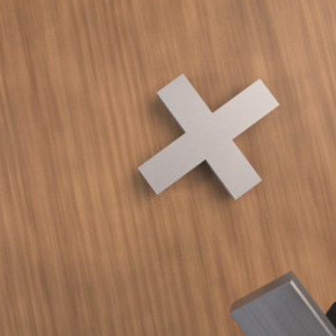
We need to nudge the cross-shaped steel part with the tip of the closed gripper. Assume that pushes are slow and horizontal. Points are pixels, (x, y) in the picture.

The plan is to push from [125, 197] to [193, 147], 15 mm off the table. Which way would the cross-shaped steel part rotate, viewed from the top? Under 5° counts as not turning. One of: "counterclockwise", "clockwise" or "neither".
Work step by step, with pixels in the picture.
In the picture, it goes mostly right.
The center of mass is at [207, 136].
The push's line passes through the center of mass.
Pushing right, through the center of mass, slides it with almost no turn.
Answer: neither
